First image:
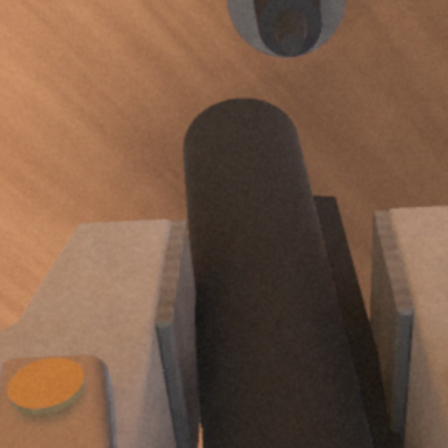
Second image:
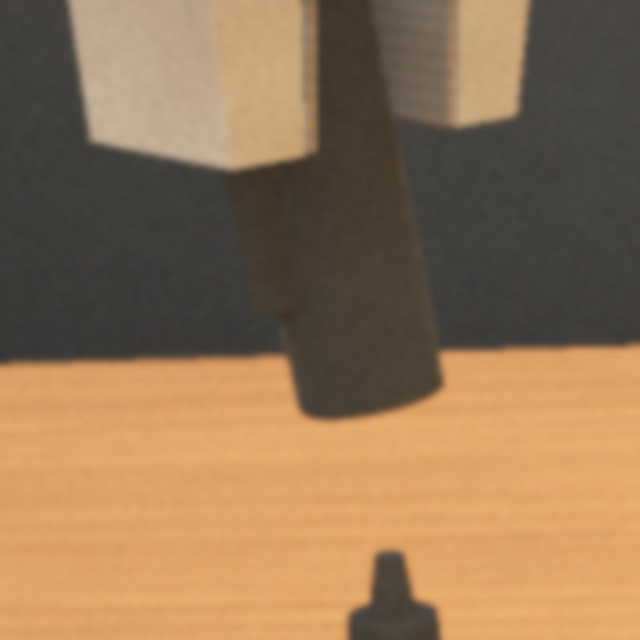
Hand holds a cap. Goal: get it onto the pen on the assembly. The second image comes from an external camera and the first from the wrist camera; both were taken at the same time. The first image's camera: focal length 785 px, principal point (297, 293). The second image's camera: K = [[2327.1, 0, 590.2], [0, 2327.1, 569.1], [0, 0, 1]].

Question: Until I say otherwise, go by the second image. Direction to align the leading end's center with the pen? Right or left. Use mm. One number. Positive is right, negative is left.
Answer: 1

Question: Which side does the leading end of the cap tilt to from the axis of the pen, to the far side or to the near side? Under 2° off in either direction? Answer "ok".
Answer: ok

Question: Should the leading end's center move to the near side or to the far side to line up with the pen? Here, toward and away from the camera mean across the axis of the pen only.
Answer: near side
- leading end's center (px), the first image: (241, 147)
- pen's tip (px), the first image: (292, 44)
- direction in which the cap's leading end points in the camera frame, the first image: [-0.14, -0.72, 0.68]
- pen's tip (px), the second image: (389, 554)
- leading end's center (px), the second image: (372, 398)
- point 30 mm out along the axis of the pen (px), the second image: (367, 221)
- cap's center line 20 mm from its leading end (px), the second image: (328, 184)
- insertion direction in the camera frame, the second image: [0.03, 0.94, 0.33]
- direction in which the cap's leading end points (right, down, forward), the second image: [0.17, 0.93, 0.32]
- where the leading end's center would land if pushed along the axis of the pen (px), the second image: (380, 521)
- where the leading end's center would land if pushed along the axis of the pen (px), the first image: (241, 101)
